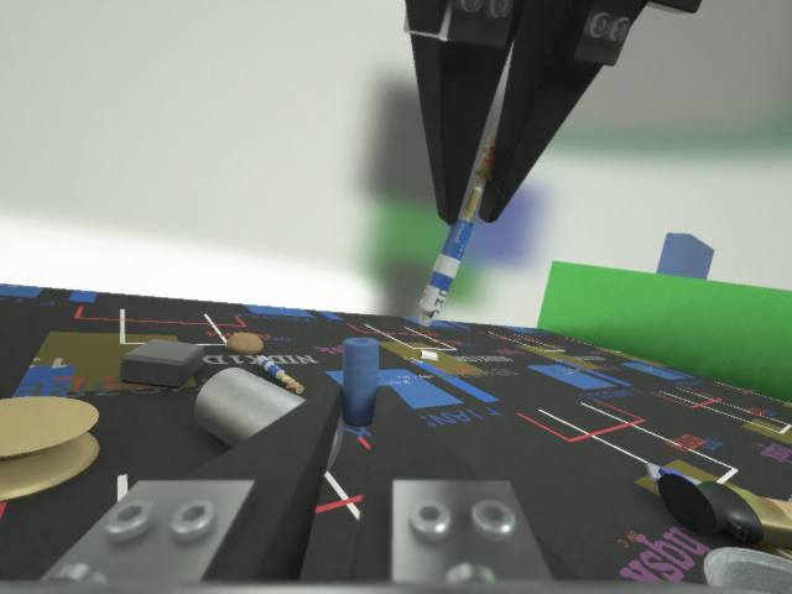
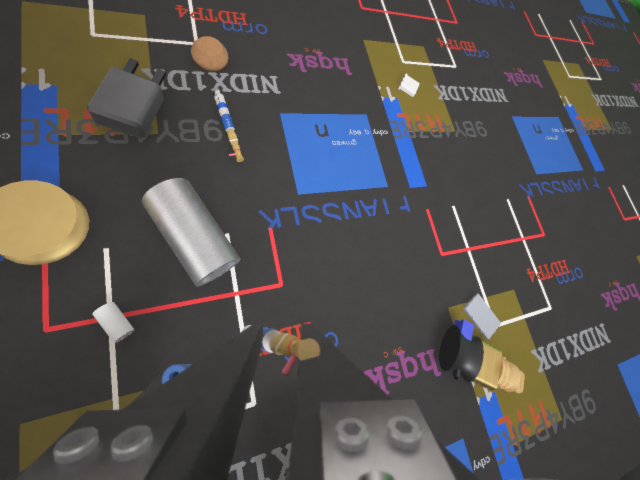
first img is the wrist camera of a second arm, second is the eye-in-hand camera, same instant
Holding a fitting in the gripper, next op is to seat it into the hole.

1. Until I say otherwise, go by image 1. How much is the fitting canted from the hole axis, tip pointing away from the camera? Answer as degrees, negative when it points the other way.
+0.6

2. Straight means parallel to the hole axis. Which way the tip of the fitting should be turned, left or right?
It should be turned to the right.

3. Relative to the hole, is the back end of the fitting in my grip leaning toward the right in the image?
Yes

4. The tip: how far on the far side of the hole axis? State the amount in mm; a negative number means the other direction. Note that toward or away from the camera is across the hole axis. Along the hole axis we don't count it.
+28

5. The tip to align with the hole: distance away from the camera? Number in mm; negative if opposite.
-28

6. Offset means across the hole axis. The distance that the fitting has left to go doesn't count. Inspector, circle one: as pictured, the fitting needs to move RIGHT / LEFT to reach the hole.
Left

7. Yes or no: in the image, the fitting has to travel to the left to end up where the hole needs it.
Yes

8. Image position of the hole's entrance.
(361, 340)

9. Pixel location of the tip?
(423, 324)

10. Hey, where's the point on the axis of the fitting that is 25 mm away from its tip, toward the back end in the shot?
(448, 261)

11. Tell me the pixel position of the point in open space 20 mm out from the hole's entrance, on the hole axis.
(362, 272)

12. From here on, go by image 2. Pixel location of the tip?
(246, 333)

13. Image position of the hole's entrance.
(174, 377)

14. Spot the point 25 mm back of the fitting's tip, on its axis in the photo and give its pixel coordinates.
(261, 337)

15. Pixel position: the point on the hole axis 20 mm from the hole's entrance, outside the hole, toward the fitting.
(158, 379)

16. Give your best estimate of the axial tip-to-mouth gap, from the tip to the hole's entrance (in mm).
1 mm

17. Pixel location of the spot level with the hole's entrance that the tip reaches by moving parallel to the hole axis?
(246, 333)

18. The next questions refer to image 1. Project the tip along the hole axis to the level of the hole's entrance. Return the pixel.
(423, 326)
